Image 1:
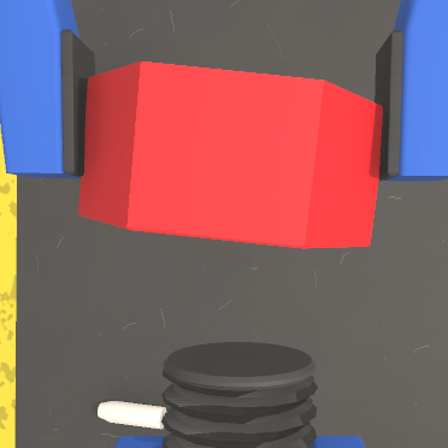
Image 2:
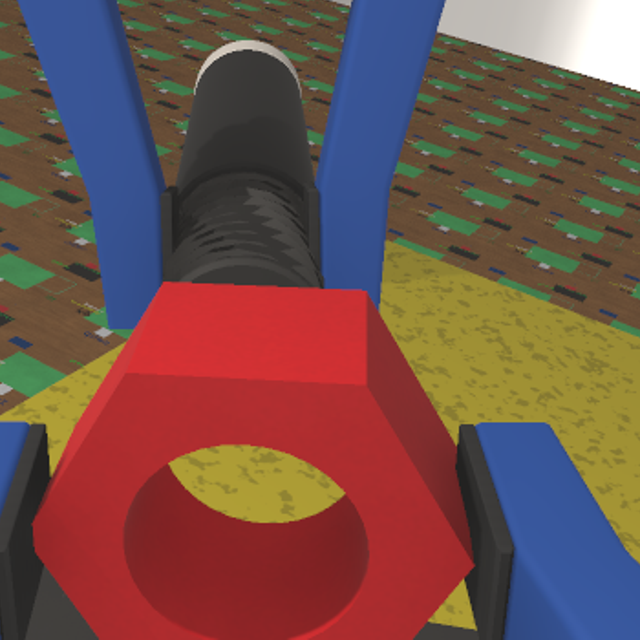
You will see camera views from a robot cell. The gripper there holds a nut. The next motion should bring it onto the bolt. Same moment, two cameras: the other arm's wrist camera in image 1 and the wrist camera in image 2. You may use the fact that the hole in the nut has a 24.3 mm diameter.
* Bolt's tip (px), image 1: (239, 357)
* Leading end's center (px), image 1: (223, 231)
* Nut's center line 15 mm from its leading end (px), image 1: (233, 130)
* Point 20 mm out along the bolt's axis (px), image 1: (240, 225)
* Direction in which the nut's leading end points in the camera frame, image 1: [-0.10, 0.99, 0.14]
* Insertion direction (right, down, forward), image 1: [-0.01, 0.99, 0.15]
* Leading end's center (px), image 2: (263, 435)
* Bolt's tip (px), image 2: (242, 341)
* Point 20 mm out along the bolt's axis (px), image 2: (240, 422)
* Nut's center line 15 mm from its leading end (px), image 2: (250, 516)
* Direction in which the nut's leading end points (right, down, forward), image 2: [0.10, -0.35, 0.93]
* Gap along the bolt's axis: 19.0 mm
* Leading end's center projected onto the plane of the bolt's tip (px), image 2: (262, 357)
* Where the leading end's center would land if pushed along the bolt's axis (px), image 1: (222, 353)
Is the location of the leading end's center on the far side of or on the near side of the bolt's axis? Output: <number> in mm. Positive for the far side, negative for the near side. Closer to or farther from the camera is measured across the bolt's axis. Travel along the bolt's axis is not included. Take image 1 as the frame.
2.5
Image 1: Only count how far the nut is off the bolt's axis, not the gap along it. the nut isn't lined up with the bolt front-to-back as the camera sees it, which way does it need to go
forward, toward the camera
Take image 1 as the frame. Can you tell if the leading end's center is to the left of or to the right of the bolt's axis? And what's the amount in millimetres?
Left, 2.6 mm
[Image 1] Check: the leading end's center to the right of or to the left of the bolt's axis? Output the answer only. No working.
Left
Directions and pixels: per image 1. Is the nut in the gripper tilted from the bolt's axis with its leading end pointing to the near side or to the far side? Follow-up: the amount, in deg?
0 degrees
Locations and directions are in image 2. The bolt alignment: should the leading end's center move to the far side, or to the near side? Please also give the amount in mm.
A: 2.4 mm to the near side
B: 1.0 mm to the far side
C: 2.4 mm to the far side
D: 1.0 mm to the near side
A
